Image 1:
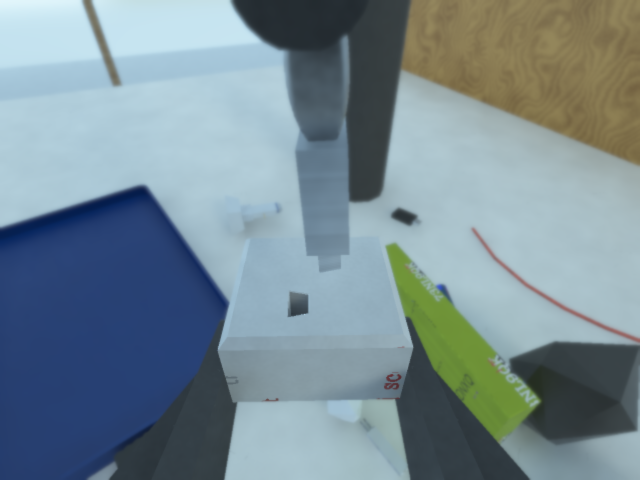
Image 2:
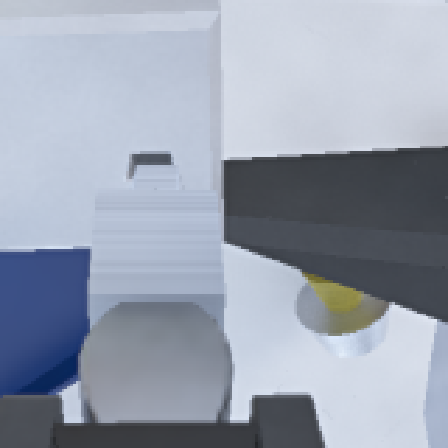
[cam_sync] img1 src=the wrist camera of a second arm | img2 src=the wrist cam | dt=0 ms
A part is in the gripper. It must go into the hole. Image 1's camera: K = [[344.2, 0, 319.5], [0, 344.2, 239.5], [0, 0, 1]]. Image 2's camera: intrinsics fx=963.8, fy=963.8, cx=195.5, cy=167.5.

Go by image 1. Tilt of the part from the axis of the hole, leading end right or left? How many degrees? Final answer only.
4° right
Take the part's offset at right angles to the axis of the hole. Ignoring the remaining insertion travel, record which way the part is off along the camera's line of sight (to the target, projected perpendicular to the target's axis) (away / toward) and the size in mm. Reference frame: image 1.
Toward, 0.9 mm
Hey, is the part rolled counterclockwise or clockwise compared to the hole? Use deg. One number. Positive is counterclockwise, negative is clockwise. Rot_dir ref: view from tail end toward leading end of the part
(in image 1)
-3
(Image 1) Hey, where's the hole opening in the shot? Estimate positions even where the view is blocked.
(298, 303)
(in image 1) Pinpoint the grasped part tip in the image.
(330, 260)
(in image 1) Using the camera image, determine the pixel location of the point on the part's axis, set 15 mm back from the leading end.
(324, 163)
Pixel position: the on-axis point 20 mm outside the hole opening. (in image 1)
(292, 195)
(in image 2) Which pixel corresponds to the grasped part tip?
(157, 176)
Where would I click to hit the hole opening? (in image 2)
(151, 166)
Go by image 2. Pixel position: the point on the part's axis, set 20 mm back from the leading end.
(156, 326)
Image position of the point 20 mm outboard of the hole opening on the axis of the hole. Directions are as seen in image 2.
(149, 285)
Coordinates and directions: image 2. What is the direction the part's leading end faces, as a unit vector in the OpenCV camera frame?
[-0.03, -0.59, 0.81]
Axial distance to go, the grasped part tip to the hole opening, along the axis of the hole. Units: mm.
9.7 mm
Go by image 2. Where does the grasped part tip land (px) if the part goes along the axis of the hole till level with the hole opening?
(157, 125)
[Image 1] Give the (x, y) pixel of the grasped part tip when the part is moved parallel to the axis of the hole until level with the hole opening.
(329, 307)
